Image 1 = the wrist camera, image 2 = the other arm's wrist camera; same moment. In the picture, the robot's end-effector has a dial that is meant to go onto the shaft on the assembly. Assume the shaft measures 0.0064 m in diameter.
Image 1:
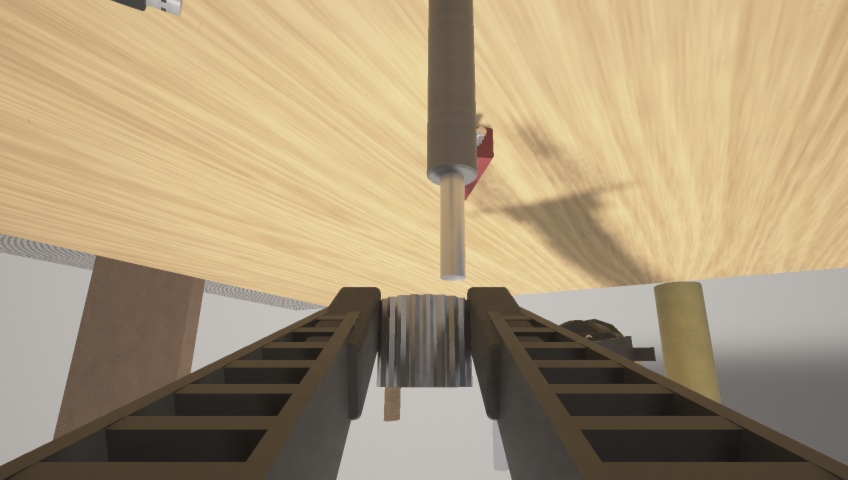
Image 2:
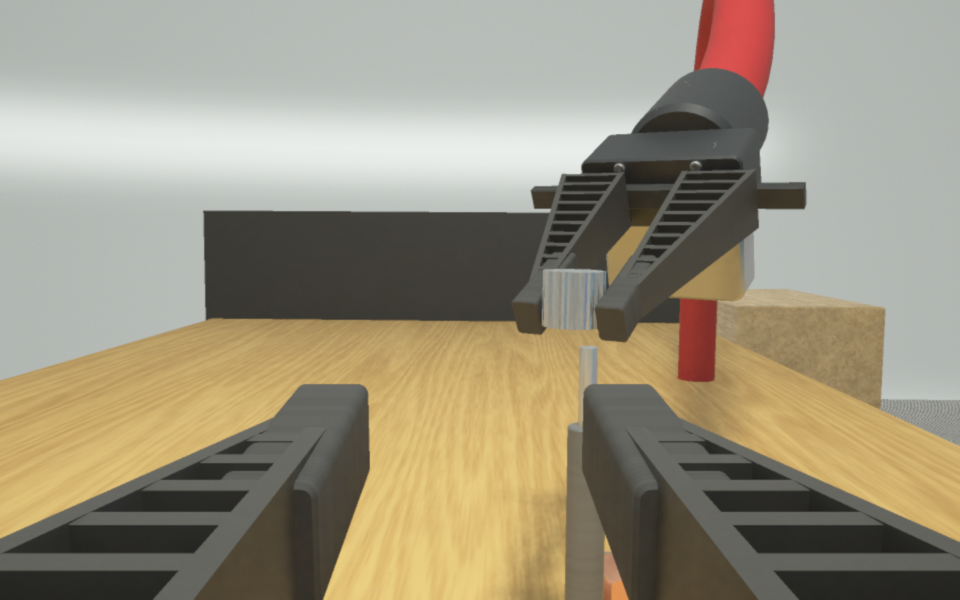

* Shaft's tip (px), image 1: x=452, y=278
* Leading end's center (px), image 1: x=424, y=302
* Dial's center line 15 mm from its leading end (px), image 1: x=424, y=366
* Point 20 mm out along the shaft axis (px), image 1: x=453, y=360
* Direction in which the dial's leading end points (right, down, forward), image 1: [0.00, -0.95, 0.30]
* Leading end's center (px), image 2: x=573, y=326
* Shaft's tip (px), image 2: x=588, y=347
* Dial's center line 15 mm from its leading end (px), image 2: x=574, y=283
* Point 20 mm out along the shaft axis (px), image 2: x=589, y=289
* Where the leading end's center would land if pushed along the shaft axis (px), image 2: x=572, y=344
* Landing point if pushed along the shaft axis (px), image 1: x=424, y=275
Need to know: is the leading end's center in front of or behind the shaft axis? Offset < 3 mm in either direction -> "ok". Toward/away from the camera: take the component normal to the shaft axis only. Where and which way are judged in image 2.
Behind
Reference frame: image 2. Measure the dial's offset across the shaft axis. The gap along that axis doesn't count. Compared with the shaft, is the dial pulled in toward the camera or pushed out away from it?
Pushed out
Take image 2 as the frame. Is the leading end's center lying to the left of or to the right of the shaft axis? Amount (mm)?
Left, 5.5 mm
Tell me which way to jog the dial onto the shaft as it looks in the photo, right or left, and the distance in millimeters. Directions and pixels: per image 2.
Right, 5.5 millimeters
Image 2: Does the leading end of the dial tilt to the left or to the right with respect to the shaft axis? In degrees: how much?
Left, 0.5°
